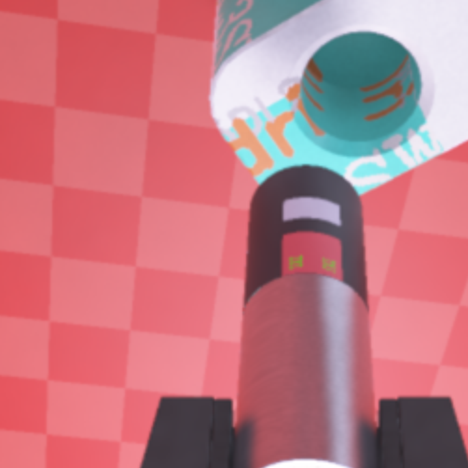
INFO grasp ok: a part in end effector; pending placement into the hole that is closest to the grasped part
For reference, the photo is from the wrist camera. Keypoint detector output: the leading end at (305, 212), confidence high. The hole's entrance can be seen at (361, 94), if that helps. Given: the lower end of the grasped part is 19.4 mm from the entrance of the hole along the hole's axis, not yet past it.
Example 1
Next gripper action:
Shift the part 1.1 cm right and 1.0 cm to the near side. Then guide it straight in.
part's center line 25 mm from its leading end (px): (305, 308)
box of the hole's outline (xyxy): [300, 36, 422, 147]
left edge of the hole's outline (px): (300, 99)
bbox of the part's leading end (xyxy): [249, 163, 362, 258]
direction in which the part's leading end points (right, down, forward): [0.00, -0.67, 0.74]
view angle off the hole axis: 29°
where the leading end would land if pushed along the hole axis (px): (303, 149)
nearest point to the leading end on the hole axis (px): (368, 155)
